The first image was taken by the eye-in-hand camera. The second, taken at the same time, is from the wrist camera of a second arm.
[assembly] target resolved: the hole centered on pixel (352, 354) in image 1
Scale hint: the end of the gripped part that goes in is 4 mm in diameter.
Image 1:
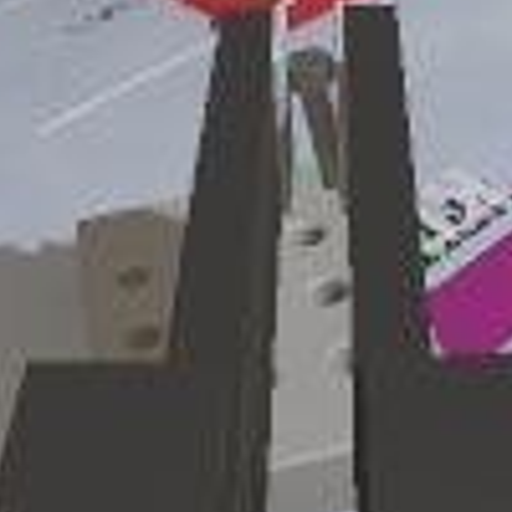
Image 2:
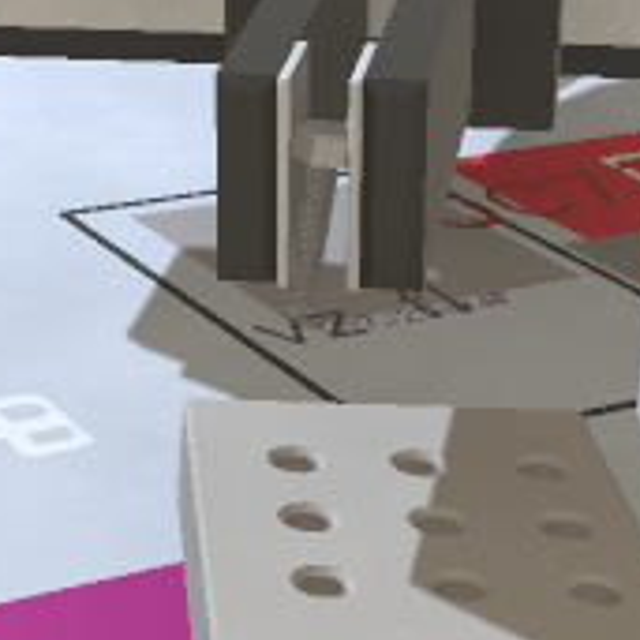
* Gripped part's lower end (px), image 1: (335, 182)
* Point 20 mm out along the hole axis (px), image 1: (338, 253)
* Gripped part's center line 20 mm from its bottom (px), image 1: (308, 66)
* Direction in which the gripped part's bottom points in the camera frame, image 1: [0.17, 0.81, 0.57]
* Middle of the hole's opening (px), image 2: (296, 459)
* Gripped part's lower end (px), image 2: (297, 307)
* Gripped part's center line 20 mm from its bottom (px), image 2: (327, 137)
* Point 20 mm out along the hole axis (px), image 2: (309, 305)
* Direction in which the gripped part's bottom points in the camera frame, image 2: [-0.12, 0.91, 0.39]
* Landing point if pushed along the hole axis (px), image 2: (281, 497)
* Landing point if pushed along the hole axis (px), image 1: (351, 304)
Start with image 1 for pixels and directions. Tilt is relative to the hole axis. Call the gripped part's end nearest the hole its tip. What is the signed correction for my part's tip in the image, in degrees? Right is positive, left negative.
-5°
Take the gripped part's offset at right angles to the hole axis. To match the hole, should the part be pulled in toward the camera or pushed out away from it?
Pulled in
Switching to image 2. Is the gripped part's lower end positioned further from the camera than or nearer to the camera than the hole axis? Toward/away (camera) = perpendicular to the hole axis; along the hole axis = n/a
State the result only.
Nearer
